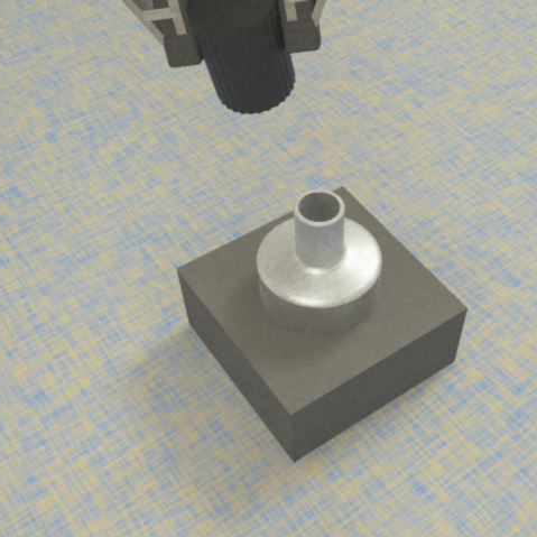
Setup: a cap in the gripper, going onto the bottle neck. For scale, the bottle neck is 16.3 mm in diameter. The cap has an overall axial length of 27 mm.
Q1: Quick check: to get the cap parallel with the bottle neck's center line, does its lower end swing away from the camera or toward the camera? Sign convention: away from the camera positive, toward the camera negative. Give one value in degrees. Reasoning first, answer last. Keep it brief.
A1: If it were straight, the cap would be seen about 54° from end-on
It's seen about 46° from end-on
Its top leans 54 - 46 = 8° toward the camera, so its lower end points away from the camera
Final answer: -8

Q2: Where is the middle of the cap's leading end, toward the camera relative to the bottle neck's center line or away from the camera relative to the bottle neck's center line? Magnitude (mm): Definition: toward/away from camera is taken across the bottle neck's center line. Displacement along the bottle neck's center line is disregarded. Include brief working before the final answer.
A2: Lower end at (256, 83), bottle neck at (319, 206)
Gap along the axis ≈ 43.6 mm
Pushed straight on, it lands at (265, 199)
Its miss has a component of 9.5 px away from the camera
Scale that way ≈ 2.25 px/mm
Offset = 9.5 / 2.25 = 4.2 mm
Final answer: 4.2 mm away

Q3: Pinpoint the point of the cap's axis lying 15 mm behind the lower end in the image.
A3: (242, 40)

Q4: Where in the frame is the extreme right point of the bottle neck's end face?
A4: (344, 205)

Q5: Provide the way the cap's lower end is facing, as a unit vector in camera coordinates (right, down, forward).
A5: [0.14, 0.44, 0.89]

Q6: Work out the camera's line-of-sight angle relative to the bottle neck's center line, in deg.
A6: 45

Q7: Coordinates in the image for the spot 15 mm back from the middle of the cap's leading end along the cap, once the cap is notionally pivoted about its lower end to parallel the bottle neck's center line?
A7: (252, 34)
